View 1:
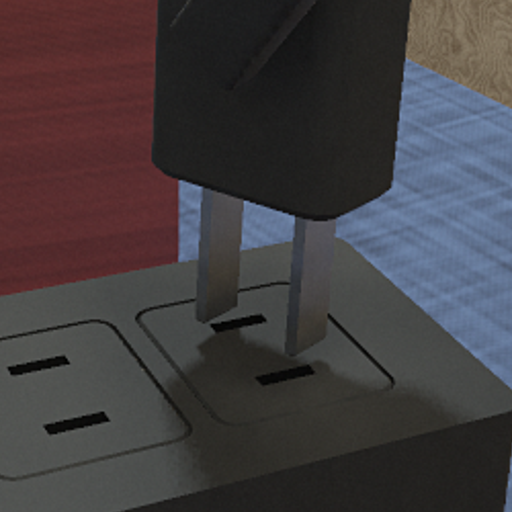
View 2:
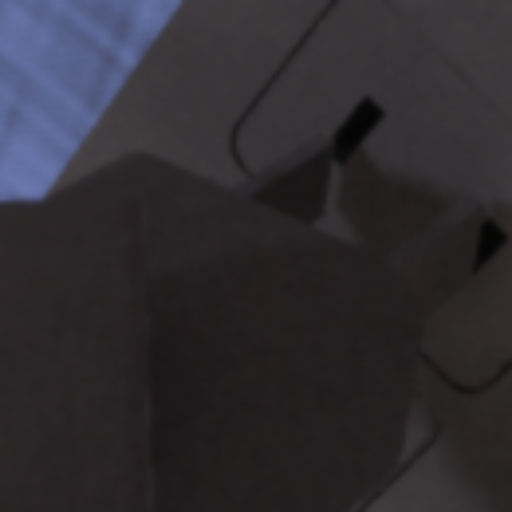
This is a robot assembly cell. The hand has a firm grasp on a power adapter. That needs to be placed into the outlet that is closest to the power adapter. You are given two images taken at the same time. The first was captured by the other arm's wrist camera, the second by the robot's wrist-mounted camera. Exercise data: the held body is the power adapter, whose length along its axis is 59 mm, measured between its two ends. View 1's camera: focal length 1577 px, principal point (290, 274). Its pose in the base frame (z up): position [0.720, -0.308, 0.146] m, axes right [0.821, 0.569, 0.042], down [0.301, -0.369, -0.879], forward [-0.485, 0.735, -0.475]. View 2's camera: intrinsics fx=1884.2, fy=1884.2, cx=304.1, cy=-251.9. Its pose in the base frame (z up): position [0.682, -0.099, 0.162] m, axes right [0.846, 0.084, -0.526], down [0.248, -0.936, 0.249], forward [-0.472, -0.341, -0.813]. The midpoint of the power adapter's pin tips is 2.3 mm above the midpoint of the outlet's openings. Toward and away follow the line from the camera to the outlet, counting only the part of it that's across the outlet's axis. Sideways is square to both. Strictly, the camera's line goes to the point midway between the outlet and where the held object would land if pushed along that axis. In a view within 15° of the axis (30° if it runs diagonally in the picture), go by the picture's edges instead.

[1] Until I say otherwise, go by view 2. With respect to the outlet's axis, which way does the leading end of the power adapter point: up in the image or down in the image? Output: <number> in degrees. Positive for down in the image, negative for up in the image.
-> +4

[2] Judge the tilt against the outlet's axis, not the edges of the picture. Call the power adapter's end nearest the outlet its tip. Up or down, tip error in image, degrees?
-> Down 4°

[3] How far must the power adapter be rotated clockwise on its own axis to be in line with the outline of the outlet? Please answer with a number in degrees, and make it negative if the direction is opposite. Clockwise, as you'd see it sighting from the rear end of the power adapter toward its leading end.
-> +29
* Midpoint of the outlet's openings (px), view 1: (261, 348)
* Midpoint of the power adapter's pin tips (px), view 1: (259, 331)
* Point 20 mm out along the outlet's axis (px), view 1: (267, 193)
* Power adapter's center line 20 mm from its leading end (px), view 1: (271, 168)
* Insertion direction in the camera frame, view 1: [-0.04, 0.88, 0.47]
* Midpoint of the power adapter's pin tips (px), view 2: (395, 204)
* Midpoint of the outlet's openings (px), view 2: (414, 191)
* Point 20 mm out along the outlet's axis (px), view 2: (269, 323)
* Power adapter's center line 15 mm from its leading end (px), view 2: (285, 284)
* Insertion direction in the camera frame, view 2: [0.53, -0.25, 0.81]
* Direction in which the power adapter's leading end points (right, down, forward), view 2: [0.54, -0.16, 0.83]
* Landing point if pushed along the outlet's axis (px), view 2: (410, 190)
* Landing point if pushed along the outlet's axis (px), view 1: (259, 347)

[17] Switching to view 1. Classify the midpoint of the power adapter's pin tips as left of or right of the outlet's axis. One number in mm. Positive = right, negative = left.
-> -0.3
